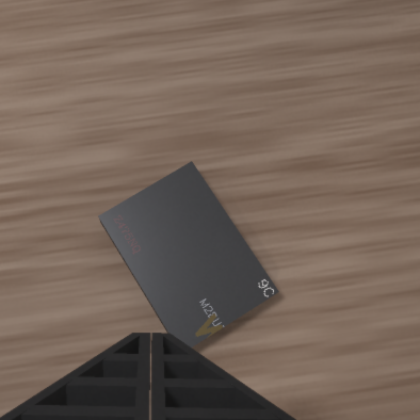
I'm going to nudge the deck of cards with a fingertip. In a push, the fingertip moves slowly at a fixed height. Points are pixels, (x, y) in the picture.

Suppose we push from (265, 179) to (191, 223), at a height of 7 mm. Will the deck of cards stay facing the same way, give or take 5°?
No
